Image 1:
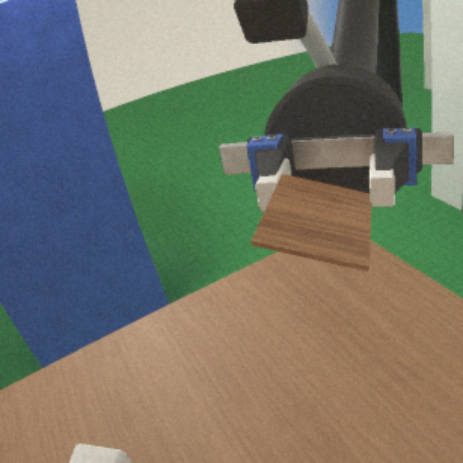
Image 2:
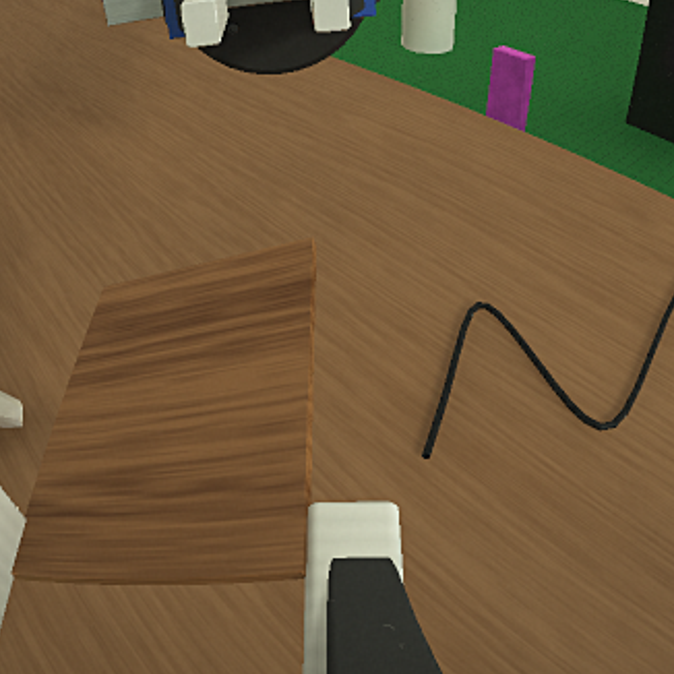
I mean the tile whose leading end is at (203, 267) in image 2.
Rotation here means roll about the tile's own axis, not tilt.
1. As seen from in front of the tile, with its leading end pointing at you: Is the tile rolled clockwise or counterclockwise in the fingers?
clockwise
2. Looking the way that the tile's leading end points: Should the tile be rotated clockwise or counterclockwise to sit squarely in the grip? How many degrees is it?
clockwise, 17°
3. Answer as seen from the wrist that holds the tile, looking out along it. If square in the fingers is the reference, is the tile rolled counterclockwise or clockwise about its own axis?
counterclockwise
